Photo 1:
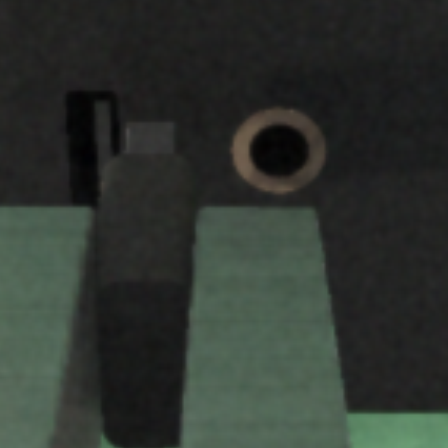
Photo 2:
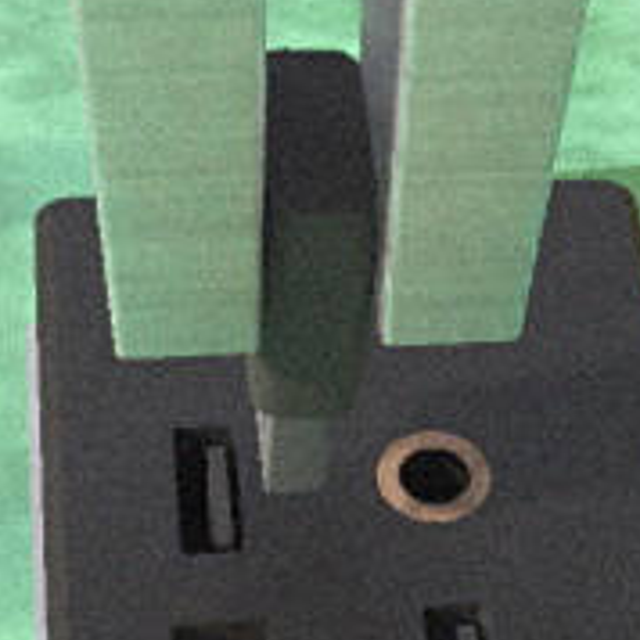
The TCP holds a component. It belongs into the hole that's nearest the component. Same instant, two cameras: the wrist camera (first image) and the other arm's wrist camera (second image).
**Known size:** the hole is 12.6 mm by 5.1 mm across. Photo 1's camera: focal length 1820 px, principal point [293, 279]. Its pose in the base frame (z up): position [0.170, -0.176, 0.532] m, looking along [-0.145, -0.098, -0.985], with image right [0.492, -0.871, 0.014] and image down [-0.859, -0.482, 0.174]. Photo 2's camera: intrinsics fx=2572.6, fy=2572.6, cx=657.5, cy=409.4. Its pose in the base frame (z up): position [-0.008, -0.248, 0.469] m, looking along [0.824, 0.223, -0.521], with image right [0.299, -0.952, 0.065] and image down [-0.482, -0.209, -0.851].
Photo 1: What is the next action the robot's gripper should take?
Tilt the component's tail end 2° to the left, pivoting on its leading end. Move the component 6 mm to the left and 1 mm away from the viewer. Then push it straight in.

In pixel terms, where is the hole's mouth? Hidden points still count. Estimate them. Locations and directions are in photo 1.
[94, 150]

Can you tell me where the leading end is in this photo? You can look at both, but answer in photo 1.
[153, 178]

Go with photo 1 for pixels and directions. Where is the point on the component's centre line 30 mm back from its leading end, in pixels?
[146, 346]

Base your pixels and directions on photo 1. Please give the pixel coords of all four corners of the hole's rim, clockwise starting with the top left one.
[64, 90], [117, 91], [122, 207], [71, 207]

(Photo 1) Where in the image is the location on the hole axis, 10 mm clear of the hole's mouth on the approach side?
[85, 197]

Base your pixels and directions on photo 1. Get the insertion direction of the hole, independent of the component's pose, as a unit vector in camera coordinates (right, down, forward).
[-0.01, -0.50, 0.87]

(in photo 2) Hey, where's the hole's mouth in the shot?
[208, 489]

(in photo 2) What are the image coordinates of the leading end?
[287, 431]

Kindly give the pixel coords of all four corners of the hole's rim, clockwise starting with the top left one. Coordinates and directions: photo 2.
[171, 428], [235, 425], [246, 551], [180, 556]

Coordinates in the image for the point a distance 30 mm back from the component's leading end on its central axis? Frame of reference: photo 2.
[312, 161]

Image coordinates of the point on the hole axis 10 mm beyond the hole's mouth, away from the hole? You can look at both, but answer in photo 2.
[207, 410]

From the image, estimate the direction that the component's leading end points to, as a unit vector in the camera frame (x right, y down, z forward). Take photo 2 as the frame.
[-0.17, 0.62, 0.76]

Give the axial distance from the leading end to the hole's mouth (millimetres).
7 mm

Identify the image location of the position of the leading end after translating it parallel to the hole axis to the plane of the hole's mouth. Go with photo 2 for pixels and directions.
[286, 482]

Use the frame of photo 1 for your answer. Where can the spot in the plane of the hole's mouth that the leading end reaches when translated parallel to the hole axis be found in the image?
[157, 148]
